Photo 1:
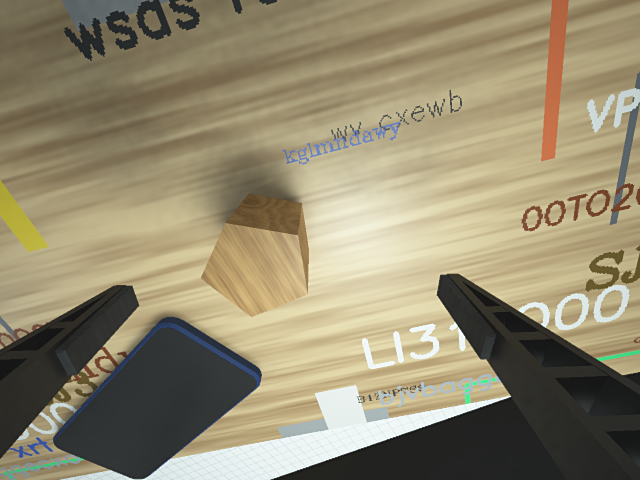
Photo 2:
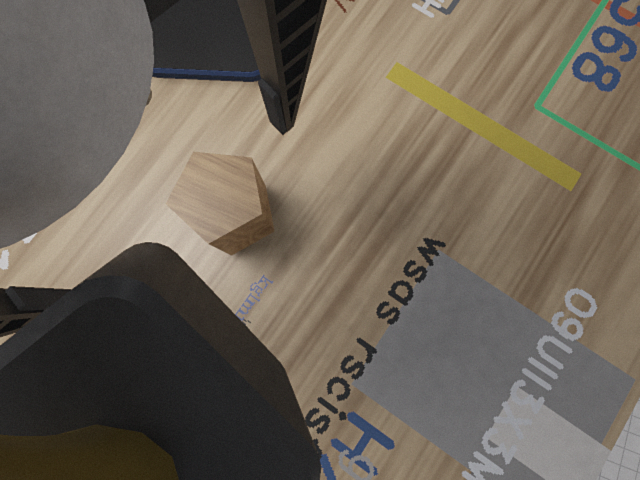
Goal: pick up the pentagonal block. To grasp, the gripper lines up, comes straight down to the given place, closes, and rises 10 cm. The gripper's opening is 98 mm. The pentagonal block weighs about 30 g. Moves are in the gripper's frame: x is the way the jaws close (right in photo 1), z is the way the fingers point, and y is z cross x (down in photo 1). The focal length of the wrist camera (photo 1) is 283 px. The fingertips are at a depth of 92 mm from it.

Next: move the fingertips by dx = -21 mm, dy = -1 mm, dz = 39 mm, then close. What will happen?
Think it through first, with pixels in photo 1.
Open fingertips: (137, 243) and (357, 235)
Their height above the table: 21 mm
Way in: clear.
The fingers overlap it by 20 mm from their tips.
Width at the pads: 38 mm
Once gripped, the pads press on it about 20° from head-on.
Weight: about 30 g
Center of mass: (265, 248), 5 mm horizontally from the middle of where it's gripped
The pads can hold that.
Answer: It's held firmly, and lifts cleanly.

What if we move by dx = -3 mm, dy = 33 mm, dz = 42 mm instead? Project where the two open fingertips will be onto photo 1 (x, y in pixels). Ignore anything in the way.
(197, 300) and (389, 294)

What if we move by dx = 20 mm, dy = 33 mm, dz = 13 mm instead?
(225, 340) and (460, 331)
